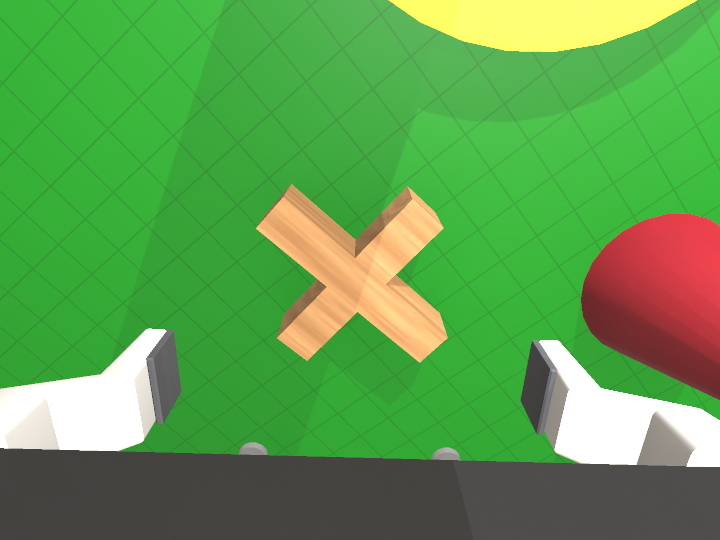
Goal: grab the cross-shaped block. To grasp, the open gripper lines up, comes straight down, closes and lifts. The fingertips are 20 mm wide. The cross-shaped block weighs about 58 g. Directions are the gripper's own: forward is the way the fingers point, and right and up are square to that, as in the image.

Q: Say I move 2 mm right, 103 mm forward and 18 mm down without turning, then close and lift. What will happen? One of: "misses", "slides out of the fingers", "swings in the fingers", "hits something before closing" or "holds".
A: holds

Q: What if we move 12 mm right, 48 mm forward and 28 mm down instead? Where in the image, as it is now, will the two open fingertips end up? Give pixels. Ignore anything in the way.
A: [259, 356] and [505, 363]

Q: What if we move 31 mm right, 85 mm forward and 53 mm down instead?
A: [317, 359] and [516, 365]
